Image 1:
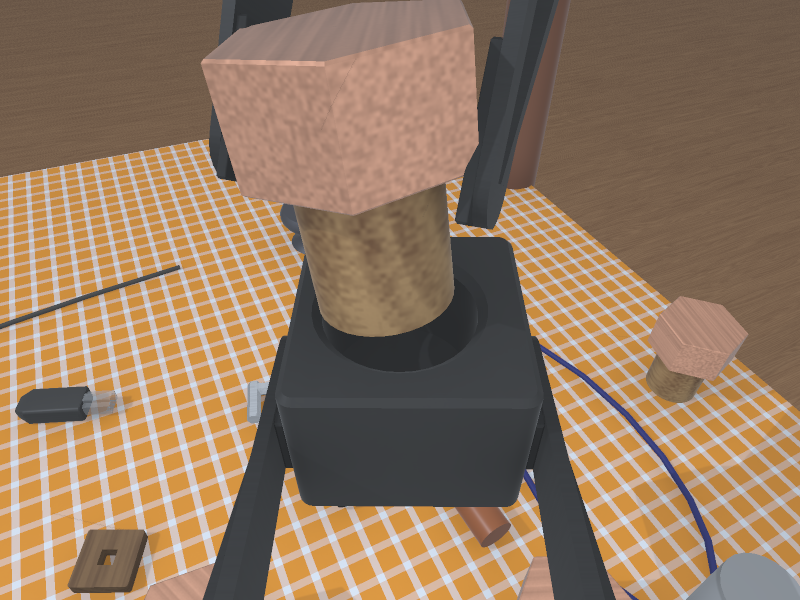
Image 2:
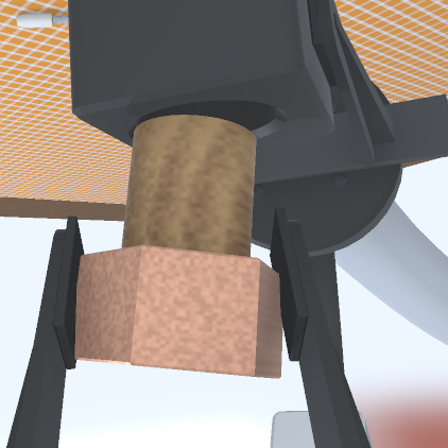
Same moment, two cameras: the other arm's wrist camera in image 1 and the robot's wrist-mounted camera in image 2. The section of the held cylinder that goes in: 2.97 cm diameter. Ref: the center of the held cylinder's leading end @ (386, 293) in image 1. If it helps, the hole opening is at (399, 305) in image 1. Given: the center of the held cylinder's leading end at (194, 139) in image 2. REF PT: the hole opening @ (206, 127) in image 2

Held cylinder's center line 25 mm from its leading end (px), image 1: (368, 188)
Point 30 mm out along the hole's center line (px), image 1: (398, 187)
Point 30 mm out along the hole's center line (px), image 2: (216, 250)
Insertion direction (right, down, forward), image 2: [-0.06, -0.98, 0.20]
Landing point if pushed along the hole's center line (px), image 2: (193, 128)
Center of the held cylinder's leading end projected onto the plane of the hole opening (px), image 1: (386, 302)
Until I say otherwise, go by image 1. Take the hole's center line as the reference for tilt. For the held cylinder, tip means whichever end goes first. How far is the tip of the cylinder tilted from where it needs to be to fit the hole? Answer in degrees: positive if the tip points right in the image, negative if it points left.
+6°
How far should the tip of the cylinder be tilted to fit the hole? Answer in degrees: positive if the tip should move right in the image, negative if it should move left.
-6°
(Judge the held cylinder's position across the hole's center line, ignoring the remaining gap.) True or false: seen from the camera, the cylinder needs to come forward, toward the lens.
True
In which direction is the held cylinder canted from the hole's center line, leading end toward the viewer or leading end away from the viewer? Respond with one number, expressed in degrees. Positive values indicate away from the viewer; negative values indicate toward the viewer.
-8
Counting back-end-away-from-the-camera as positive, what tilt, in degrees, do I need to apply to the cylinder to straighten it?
-8 degrees
